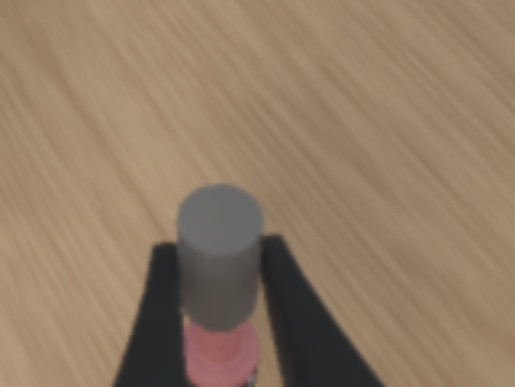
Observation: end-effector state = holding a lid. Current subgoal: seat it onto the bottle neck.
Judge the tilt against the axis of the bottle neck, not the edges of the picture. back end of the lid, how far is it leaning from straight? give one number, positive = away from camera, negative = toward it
+7°

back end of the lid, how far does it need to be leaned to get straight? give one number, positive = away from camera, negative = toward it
-7°

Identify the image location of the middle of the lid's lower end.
(218, 295)

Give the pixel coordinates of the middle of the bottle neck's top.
(220, 313)

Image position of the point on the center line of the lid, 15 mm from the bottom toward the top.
(219, 254)

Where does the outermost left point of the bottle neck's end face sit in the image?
(197, 312)

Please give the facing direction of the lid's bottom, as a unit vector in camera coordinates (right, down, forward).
[-0.01, 0.71, 0.70]

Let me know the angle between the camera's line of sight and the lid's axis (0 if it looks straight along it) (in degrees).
31

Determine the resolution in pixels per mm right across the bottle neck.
4.7

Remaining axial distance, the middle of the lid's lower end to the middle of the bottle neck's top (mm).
10.0 mm

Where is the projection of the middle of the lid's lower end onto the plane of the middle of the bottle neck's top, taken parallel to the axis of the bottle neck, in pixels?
(217, 315)

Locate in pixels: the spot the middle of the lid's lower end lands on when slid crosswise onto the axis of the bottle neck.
(221, 294)

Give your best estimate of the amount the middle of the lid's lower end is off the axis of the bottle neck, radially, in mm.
0.7
